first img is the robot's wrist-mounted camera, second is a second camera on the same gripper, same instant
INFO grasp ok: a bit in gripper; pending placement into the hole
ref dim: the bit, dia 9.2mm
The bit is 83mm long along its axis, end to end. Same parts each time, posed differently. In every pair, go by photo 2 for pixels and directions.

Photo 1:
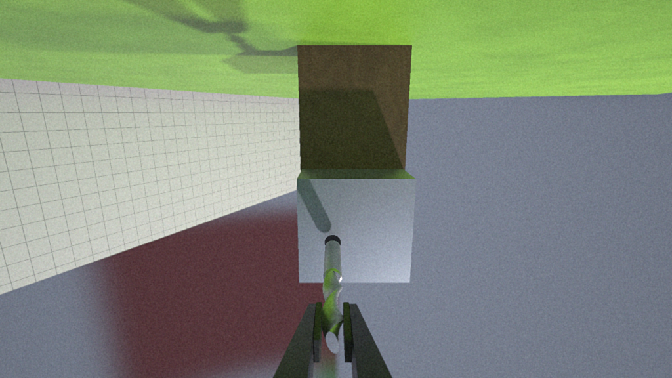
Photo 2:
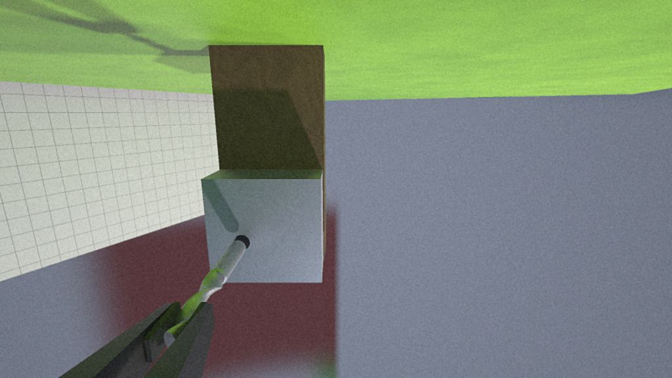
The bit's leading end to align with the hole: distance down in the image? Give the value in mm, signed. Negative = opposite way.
0.0
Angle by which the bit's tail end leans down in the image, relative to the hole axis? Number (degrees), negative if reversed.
0.0
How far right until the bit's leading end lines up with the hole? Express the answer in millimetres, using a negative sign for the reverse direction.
0.0
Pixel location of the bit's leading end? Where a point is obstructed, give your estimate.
(238, 246)

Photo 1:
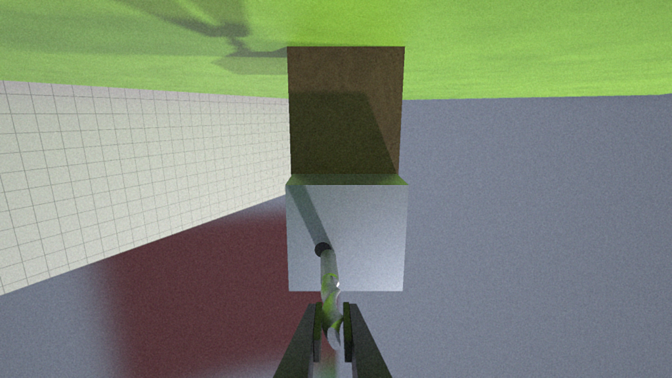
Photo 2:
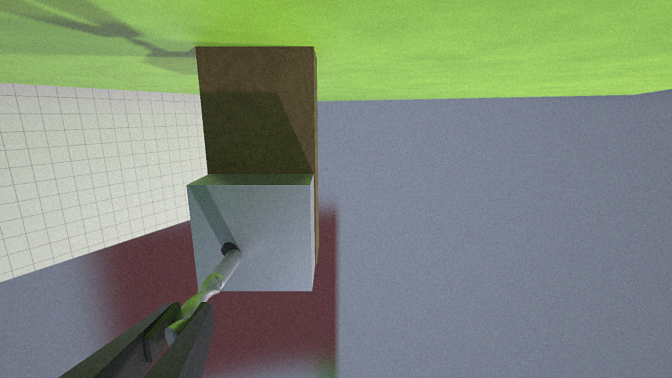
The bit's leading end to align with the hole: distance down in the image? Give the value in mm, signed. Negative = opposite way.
-3.8
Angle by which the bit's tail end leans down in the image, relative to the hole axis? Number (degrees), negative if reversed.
-5.1
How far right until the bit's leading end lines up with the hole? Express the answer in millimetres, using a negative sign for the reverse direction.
-3.2
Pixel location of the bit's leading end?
(234, 256)

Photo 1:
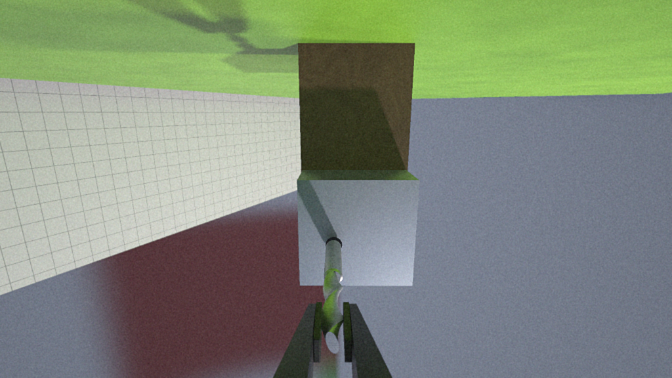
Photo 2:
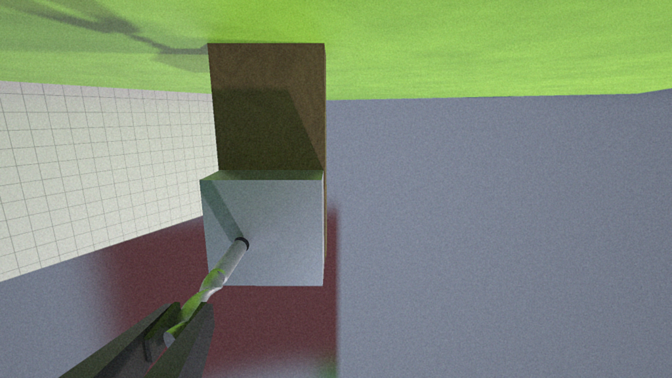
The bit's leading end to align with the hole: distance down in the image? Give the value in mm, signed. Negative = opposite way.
-0.1
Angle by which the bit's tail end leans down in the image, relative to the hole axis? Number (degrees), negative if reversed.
0.1
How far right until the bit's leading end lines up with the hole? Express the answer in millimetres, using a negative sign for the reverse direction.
0.2
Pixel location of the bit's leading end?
(239, 246)

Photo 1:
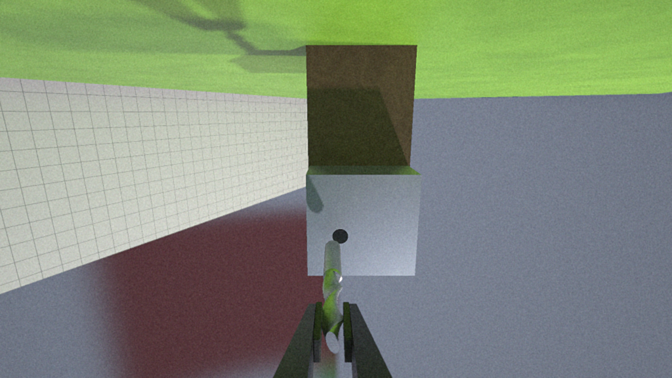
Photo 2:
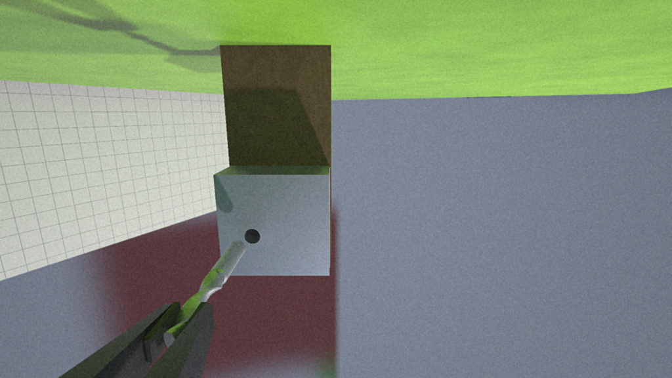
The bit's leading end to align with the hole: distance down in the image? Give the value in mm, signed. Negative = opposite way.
-1.3
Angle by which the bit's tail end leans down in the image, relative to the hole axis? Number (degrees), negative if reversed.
0.0
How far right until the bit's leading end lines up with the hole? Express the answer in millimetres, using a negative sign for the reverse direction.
4.9
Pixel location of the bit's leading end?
(238, 246)

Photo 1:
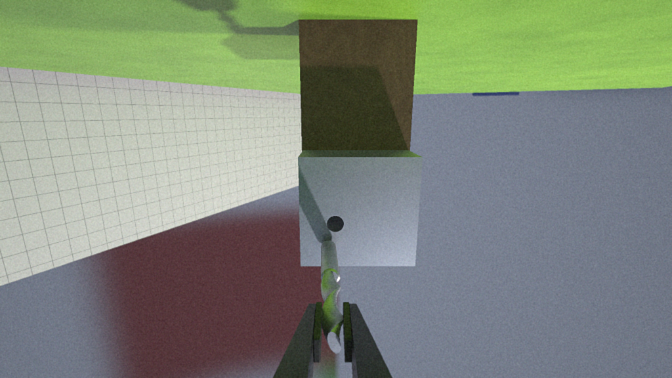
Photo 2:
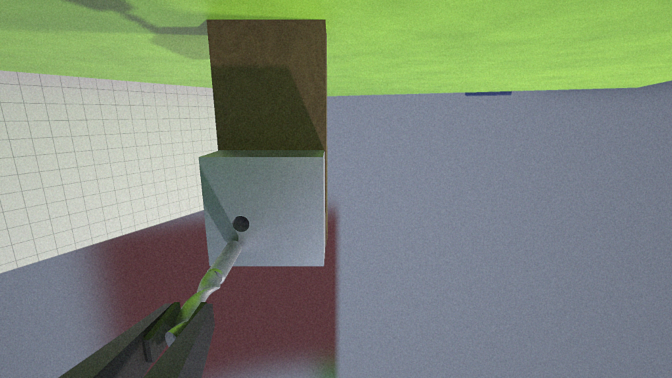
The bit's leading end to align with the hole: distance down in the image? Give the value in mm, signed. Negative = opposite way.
-13.6
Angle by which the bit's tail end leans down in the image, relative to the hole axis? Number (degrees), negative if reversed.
0.0
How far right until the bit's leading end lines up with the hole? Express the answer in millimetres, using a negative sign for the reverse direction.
4.1
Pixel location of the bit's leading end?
(234, 247)

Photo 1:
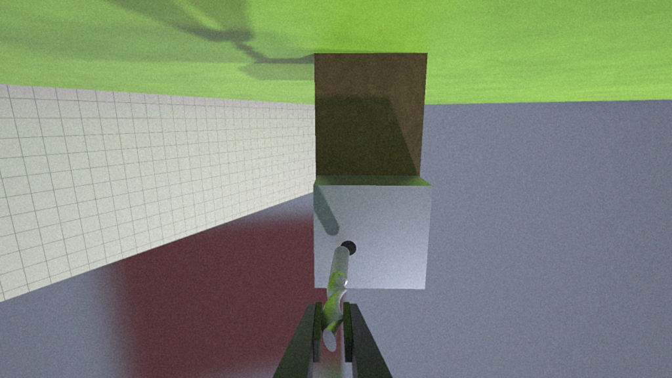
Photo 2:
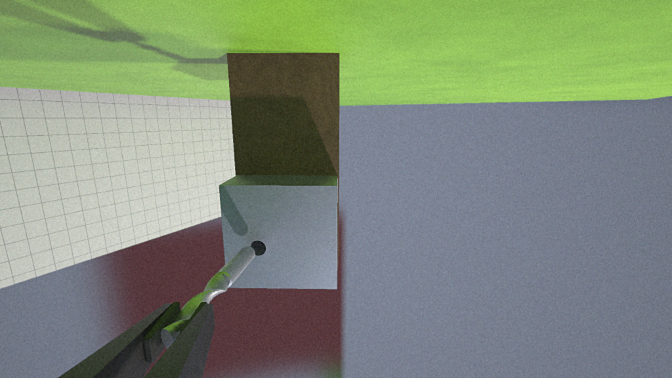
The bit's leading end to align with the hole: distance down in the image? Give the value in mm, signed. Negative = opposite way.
0.2
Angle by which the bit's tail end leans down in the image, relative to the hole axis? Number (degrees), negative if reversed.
-2.3
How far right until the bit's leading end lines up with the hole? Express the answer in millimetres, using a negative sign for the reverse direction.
3.9
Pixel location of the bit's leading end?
(248, 252)
